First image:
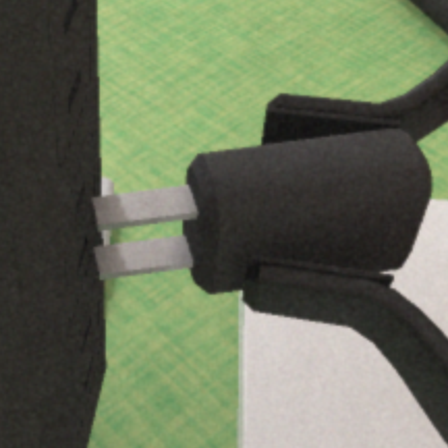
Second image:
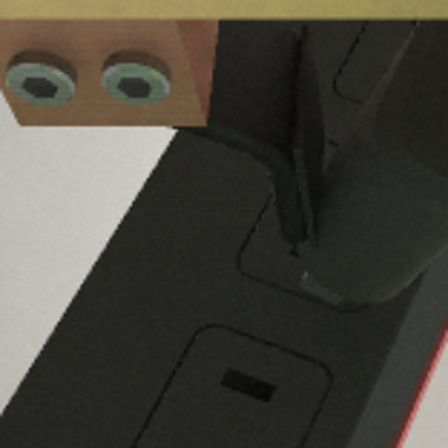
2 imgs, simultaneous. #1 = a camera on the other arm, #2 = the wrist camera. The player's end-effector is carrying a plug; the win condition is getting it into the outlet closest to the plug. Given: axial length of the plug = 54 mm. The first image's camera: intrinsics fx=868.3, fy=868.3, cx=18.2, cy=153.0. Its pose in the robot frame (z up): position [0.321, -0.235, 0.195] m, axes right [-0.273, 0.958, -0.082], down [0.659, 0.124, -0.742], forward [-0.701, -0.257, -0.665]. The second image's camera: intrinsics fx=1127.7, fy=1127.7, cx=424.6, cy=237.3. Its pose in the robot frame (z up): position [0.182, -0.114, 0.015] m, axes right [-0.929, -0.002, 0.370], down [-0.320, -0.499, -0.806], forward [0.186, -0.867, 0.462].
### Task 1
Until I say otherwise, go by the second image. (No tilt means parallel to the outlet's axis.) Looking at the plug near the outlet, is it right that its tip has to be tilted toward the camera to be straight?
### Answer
Yes
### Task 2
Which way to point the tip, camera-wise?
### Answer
Toward the camera.
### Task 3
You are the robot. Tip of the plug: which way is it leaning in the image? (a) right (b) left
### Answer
b
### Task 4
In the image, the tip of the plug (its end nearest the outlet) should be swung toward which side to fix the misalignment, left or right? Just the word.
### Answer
right
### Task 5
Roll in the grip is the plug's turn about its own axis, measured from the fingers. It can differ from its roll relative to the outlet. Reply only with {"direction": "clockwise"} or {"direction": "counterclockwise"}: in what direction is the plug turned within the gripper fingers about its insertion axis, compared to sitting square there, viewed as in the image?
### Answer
{"direction": "clockwise"}
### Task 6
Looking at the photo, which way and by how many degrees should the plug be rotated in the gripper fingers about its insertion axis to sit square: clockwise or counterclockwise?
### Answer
counterclockwise, 22°
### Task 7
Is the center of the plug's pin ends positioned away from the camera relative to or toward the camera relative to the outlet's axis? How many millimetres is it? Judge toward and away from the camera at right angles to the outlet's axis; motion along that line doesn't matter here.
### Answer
Toward, 6.7 mm
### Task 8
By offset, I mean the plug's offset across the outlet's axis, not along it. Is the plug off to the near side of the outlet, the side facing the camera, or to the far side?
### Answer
near
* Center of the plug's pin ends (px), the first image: [93, 239]
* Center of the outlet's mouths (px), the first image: [81, 228]
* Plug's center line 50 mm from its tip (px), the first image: [382, 201]
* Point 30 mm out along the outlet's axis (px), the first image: [271, 256]
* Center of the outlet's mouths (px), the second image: [332, 221]
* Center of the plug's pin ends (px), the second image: [335, 256]
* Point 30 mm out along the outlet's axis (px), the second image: [315, 101]
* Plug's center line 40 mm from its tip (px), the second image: [429, 141]
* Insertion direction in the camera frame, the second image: [0.00, 0.50, 0.87]
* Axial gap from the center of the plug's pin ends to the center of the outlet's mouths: 1.2 mm
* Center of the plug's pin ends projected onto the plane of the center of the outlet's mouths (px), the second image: [336, 260]
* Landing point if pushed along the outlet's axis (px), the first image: [86, 238]
